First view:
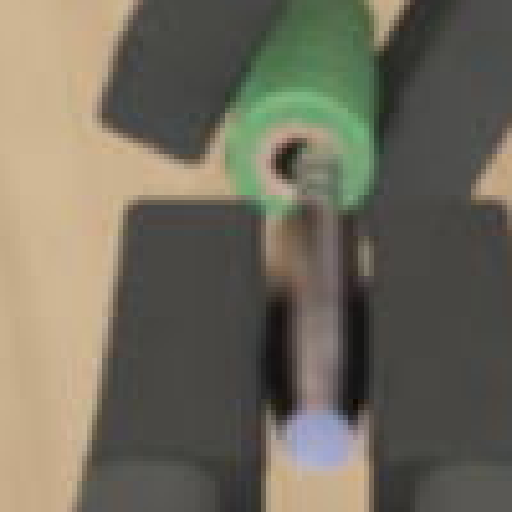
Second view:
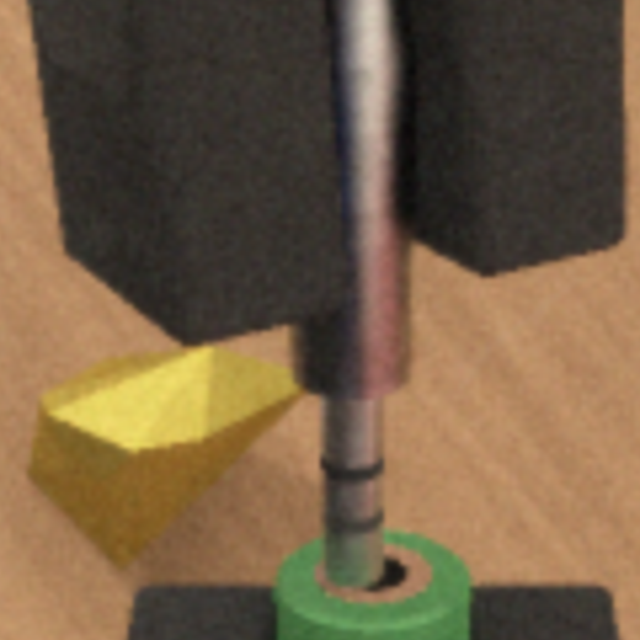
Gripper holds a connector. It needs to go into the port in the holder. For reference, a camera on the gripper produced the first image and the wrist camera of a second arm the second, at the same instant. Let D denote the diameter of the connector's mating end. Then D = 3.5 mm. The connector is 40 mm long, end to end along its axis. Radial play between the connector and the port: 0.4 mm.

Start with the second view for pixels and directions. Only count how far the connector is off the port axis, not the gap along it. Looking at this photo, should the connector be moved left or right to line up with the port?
It should be moved right.
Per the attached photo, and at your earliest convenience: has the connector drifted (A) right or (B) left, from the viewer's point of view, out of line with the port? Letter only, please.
B
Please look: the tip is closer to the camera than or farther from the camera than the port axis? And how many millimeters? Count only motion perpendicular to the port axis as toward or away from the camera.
Closer, 1 mm
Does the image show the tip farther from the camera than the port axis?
No
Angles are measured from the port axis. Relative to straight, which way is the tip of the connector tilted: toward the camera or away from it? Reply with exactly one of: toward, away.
away
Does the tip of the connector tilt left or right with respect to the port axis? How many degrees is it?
0°
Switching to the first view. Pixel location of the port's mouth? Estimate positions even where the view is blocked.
(299, 162)
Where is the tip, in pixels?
(317, 161)
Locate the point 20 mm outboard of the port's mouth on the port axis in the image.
(285, 303)
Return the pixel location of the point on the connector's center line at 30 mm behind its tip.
(317, 358)
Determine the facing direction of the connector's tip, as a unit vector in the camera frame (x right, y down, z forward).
[0.00, -0.42, 0.91]
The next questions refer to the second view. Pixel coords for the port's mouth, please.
(373, 573)
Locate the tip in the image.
(353, 577)
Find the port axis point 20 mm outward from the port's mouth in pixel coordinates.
(373, 255)
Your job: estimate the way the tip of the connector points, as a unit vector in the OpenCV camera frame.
[0.00, 0.83, 0.56]
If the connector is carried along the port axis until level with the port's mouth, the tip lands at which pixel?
(353, 581)
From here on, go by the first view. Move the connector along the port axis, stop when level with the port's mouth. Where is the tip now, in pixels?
(317, 159)
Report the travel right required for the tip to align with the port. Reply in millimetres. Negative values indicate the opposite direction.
-1
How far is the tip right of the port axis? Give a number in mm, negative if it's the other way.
1
